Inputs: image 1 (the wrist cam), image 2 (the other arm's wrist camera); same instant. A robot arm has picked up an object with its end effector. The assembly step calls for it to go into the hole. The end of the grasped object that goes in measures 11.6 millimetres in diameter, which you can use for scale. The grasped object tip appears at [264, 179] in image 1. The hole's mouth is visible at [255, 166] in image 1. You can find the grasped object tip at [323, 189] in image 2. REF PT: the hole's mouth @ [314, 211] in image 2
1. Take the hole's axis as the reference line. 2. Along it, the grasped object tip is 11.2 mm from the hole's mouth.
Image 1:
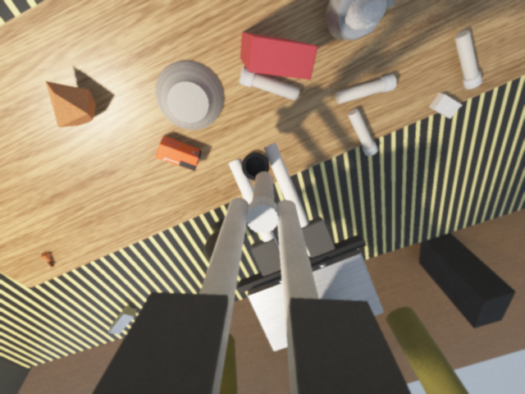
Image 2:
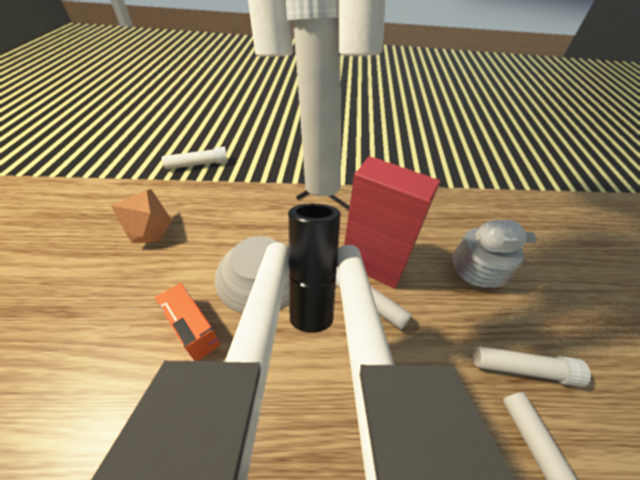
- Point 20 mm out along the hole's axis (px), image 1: [254, 170]
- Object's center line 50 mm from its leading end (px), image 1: [262, 213]
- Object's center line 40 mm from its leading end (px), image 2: [317, 46]
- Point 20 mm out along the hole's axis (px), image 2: [316, 156]
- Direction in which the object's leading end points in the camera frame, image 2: [0.04, 0.82, 0.56]
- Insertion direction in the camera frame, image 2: [-0.03, 0.90, 0.43]
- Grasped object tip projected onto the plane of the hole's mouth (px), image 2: [322, 220]
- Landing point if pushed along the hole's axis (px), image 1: [264, 177]
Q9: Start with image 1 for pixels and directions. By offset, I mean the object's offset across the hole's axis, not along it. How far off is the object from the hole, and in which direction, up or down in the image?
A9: 7.3 mm down
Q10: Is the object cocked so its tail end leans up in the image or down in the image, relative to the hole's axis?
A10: Down
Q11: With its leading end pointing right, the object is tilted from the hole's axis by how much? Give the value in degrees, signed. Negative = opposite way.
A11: 1
